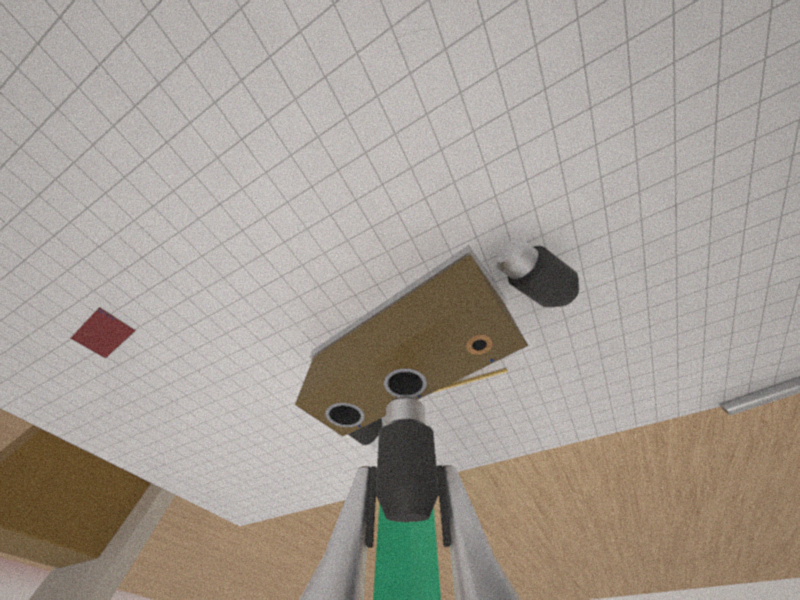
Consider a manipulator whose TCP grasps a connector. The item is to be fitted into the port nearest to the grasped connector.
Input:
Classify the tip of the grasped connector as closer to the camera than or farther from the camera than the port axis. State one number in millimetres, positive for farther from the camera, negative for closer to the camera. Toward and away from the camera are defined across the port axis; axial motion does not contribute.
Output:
0
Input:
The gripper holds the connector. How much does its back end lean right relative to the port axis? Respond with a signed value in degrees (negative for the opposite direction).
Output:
0.7
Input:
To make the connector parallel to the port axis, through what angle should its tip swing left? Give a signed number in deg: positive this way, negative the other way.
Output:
-0.7
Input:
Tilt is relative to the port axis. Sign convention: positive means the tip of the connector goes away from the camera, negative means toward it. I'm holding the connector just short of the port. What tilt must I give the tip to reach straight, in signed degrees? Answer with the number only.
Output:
10.7
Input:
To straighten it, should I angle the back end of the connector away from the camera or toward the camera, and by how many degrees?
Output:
Toward the camera, 10.7 degrees
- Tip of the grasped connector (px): [405, 402]
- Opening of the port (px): [405, 383]
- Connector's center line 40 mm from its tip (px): [407, 507]
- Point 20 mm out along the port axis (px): [405, 419]
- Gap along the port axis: 11 mm
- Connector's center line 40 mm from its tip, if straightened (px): [406, 500]
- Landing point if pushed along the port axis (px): [405, 384]
